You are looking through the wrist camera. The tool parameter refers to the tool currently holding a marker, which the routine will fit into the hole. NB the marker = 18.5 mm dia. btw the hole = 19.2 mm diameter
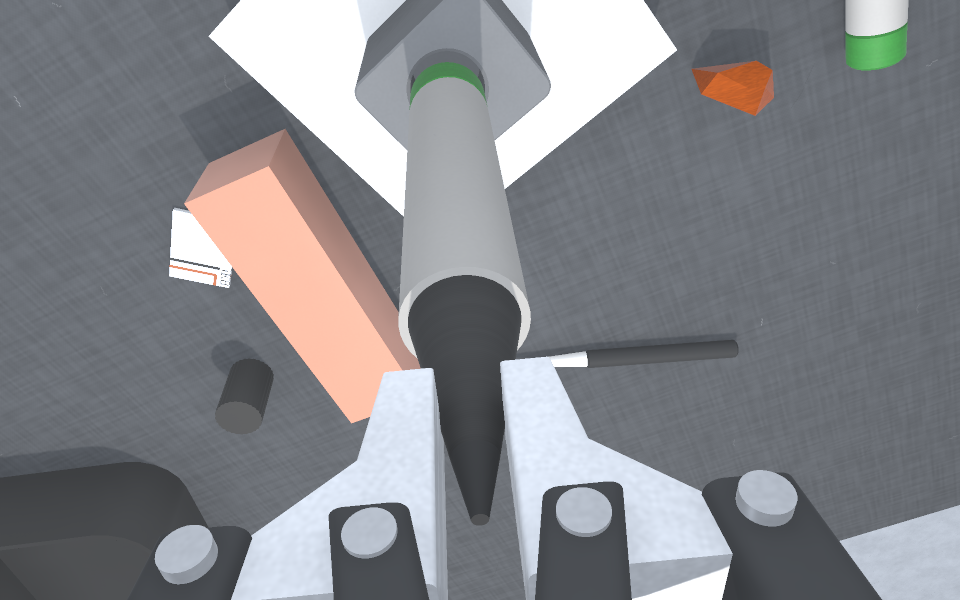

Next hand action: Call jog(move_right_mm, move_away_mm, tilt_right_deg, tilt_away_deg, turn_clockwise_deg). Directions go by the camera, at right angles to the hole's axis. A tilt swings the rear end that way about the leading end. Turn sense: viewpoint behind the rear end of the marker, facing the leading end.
jog(0.2, 0.0, 0, 0, 0)
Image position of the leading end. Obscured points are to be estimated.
(447, 98)
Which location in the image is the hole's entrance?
(447, 90)
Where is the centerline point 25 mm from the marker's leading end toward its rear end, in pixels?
(450, 137)
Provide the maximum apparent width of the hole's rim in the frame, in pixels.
75
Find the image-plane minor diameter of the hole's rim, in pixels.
74
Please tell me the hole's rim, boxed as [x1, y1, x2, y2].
[410, 52, 485, 126]
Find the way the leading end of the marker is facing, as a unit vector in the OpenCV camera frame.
[-0.06, -0.58, 0.81]
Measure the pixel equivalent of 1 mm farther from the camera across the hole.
3.9
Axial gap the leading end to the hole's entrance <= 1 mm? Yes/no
No
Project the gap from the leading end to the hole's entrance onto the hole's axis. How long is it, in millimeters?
6.1 mm
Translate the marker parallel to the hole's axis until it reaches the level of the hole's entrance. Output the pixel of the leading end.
(447, 90)
